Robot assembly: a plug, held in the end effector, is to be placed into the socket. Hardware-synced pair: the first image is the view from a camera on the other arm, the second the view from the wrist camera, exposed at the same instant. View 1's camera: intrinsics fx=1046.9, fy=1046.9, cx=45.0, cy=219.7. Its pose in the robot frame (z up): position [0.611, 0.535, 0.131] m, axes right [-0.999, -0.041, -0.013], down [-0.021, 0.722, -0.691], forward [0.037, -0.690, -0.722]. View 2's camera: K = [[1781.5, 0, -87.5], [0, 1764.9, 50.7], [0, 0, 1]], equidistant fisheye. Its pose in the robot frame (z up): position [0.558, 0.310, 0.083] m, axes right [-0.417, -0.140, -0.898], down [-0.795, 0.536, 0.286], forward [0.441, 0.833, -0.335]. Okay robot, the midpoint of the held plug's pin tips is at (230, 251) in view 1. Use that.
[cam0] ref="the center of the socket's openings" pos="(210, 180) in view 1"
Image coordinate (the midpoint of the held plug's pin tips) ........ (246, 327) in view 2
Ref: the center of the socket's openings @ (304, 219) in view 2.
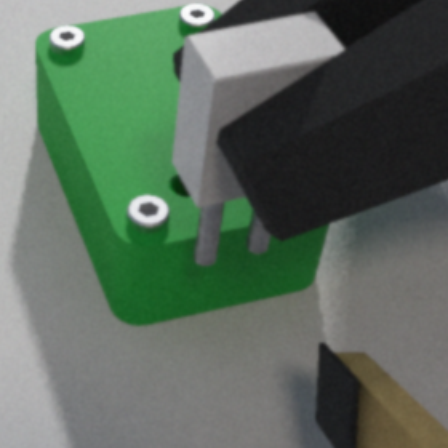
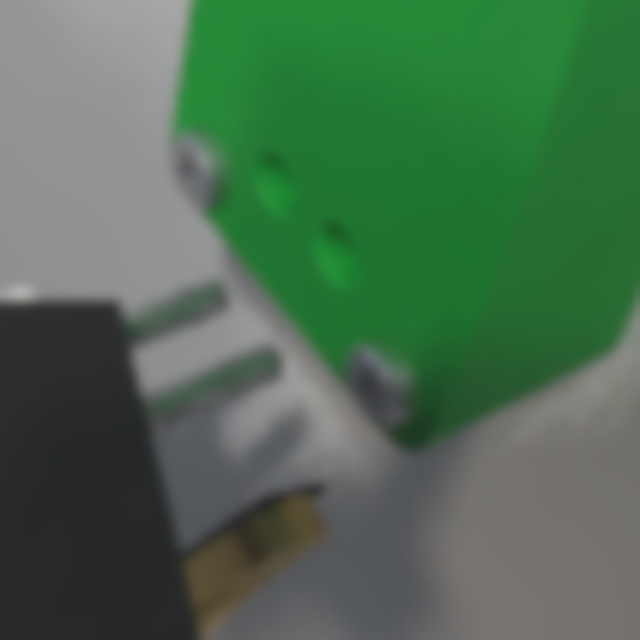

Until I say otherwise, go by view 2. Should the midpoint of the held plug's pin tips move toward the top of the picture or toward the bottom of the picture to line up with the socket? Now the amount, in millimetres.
6.0 mm up
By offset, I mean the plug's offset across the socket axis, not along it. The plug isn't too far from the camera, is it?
Yes, it is.
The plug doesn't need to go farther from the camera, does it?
No, it doesn't.
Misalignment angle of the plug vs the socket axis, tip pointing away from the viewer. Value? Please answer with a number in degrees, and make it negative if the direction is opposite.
0
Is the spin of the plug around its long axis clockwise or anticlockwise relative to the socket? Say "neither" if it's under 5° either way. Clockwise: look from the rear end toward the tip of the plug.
neither
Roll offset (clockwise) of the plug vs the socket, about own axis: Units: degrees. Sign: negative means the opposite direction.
-1
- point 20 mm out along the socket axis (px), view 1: (224, 77)
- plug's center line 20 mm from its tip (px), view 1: (248, 147)
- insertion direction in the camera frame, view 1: [0.01, 0.69, 0.72]
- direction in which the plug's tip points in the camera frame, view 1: [0.01, 0.69, 0.72]
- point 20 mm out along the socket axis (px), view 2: (67, 313)
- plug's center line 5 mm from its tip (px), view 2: (193, 349)
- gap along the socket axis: 0.7 mm
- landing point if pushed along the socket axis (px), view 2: (253, 324)
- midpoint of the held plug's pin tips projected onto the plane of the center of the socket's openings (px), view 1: (230, 254)
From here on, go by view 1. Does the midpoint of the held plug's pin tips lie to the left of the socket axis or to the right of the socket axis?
right
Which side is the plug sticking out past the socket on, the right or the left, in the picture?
right
